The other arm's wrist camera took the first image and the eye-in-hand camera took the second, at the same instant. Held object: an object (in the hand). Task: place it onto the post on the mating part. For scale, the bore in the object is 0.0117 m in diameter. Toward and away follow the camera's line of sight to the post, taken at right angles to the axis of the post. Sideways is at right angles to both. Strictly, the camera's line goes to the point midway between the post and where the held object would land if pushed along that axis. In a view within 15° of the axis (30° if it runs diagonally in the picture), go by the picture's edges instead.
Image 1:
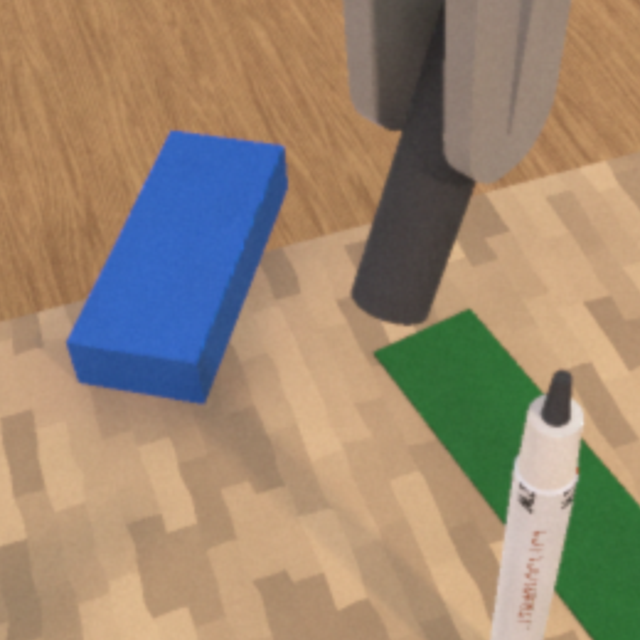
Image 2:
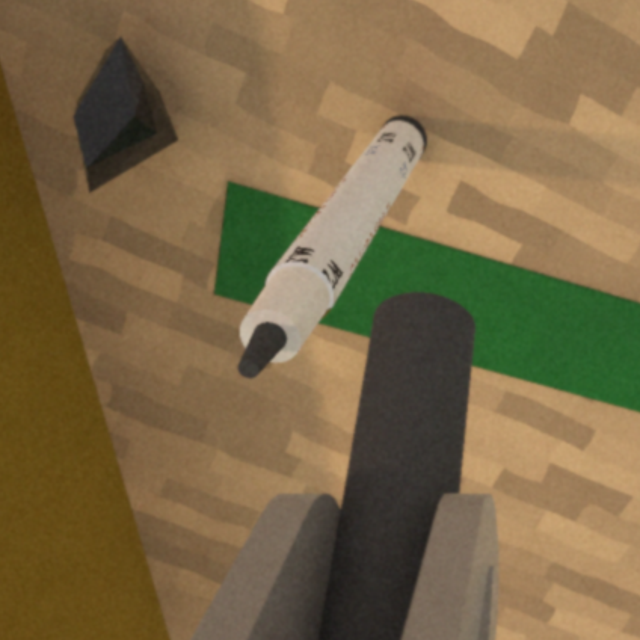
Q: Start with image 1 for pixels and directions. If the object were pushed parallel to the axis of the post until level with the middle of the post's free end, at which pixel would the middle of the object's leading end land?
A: (389, 330)

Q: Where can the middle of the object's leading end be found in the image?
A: (389, 304)

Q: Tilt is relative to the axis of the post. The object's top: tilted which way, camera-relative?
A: Away from the camera.

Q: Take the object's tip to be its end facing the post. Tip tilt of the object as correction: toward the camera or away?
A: As correction, the tip should be tilted 22° away from the camera.

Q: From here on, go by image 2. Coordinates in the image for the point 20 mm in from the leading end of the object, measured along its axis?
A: (407, 452)

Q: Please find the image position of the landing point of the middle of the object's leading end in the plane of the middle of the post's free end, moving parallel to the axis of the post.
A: (433, 301)

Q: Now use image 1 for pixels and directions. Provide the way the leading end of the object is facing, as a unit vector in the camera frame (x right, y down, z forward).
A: [-0.28, 0.82, 0.50]

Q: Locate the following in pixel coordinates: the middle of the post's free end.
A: (562, 376)

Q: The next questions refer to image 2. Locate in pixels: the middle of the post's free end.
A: (248, 369)

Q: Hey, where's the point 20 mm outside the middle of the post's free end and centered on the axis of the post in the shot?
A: (196, 446)

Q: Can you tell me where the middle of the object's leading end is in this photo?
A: (425, 321)

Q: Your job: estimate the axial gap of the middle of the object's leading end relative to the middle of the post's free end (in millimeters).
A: 6

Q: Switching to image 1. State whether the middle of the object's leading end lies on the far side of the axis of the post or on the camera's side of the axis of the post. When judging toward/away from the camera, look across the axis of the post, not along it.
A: Far side

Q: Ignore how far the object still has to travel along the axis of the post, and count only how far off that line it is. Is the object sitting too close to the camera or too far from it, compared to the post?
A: Too far

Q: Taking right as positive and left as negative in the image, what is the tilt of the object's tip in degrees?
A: -15°
